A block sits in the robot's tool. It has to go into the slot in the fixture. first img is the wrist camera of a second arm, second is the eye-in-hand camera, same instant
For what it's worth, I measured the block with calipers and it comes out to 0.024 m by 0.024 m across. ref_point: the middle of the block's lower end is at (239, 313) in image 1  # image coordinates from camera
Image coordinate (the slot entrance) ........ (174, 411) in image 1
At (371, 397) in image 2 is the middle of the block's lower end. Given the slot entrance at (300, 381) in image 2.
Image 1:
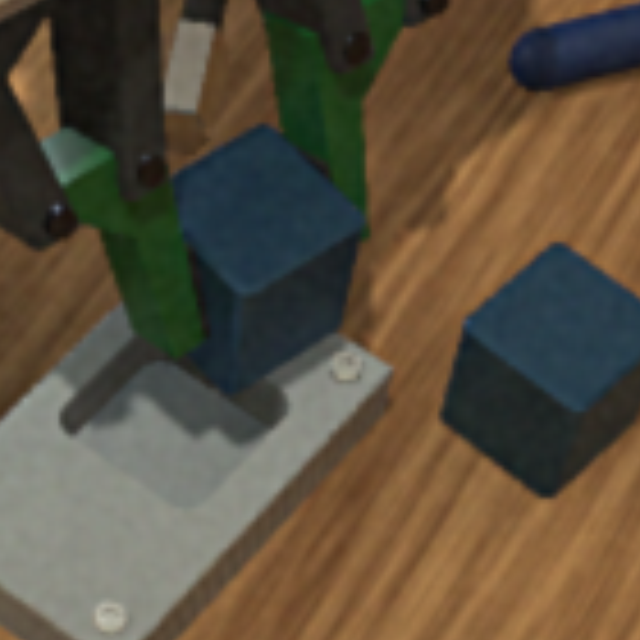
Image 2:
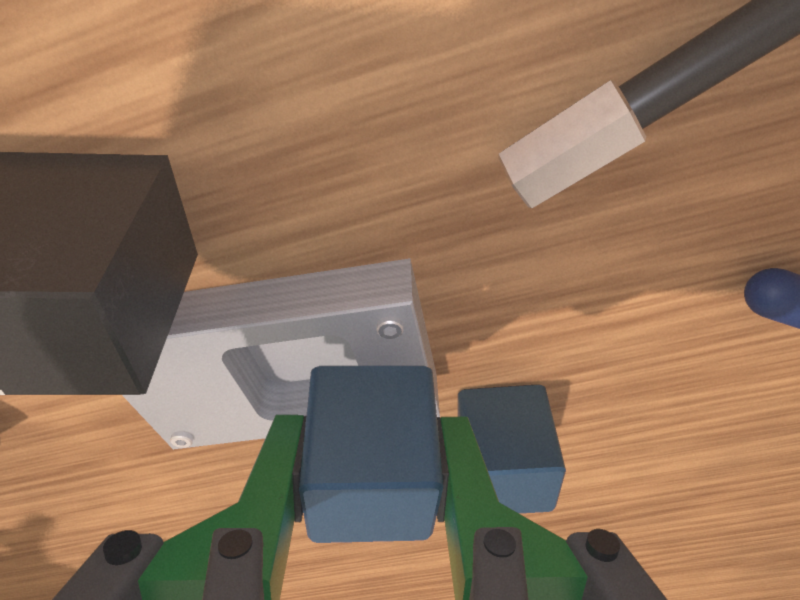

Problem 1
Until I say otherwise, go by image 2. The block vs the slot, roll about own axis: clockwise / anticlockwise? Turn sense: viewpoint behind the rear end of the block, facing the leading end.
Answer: clockwise
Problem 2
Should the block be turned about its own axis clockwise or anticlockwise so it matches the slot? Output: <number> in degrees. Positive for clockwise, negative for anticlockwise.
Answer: -13
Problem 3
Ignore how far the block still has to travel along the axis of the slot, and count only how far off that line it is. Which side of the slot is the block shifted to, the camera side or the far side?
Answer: The camera side, 6 mm.
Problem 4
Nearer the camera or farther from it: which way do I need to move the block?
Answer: Farther from it.
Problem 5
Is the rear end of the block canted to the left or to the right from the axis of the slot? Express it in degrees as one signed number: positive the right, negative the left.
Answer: 1
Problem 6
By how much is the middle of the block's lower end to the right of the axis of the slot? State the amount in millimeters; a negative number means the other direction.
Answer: 16
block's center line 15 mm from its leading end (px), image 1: (248, 250)
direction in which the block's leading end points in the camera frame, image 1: [-0.03, 0.45, 0.89]
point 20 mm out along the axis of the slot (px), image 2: (289, 464)
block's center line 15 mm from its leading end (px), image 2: (371, 463)
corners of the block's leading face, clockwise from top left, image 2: (314, 365), (429, 365), (420, 426), (320, 426)
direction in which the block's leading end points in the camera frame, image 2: [-0.05, -0.72, 0.70]
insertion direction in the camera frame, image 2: [-0.03, -0.71, 0.71]
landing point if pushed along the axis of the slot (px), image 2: (372, 370)
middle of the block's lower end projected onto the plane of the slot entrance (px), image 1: (235, 342)
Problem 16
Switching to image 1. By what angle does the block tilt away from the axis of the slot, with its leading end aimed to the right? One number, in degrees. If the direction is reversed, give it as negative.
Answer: -1
